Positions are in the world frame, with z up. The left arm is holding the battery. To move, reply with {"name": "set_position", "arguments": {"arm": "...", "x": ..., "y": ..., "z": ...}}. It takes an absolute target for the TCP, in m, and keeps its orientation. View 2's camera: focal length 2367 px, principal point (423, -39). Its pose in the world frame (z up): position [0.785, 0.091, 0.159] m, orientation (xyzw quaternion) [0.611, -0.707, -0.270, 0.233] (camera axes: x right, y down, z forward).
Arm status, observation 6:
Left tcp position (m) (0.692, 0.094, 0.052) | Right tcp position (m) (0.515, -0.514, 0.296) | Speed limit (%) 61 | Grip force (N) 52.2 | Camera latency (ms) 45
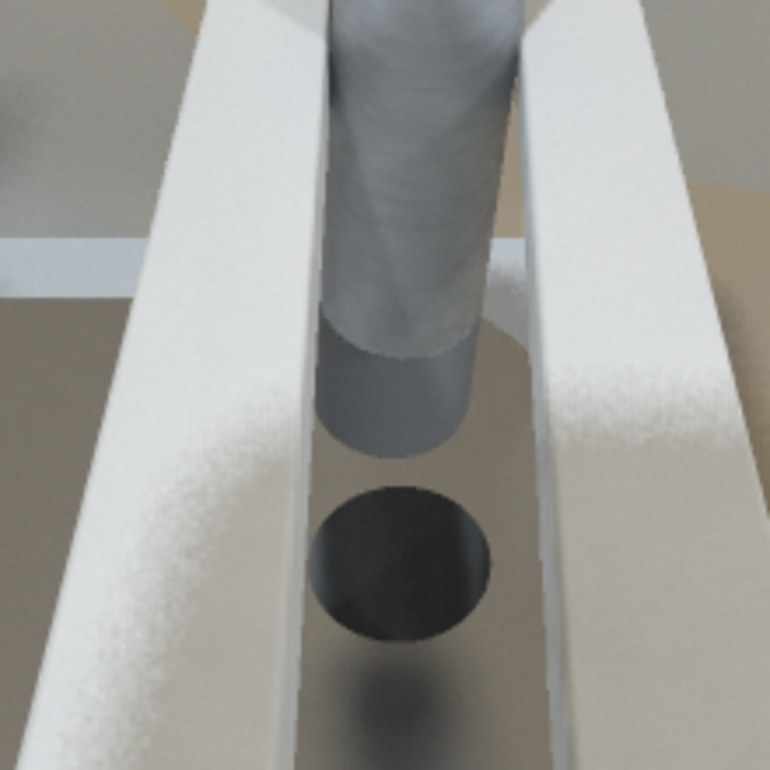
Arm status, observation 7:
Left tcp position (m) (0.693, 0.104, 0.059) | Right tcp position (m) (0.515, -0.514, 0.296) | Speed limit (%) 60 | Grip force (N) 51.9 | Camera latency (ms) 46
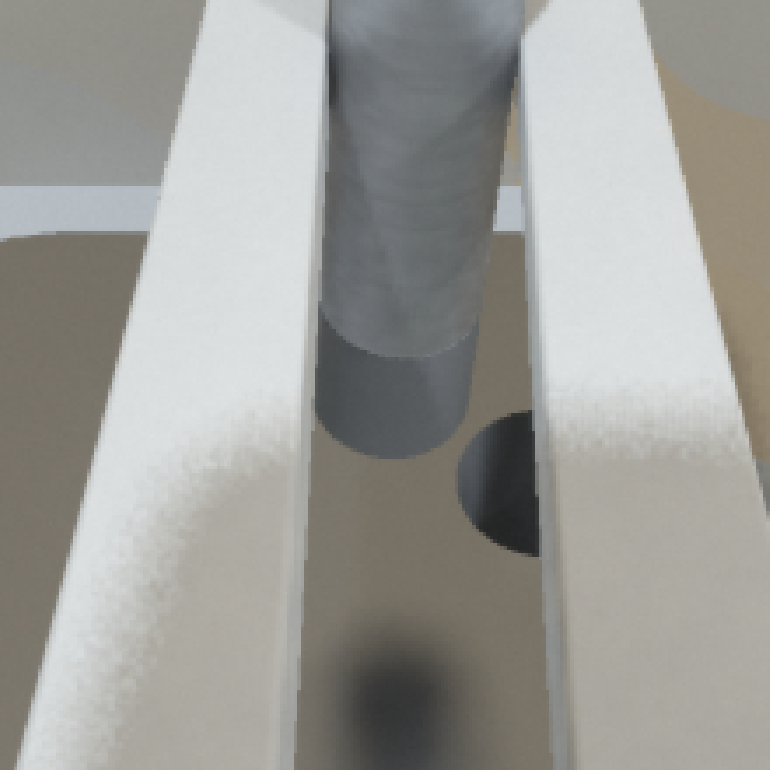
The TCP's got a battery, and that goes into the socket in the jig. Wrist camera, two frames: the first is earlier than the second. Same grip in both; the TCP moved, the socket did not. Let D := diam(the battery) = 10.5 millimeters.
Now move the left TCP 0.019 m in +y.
{"name": "set_position", "arguments": {"arm": "left", "x": 0.693, "y": 0.123, "z": 0.059}}
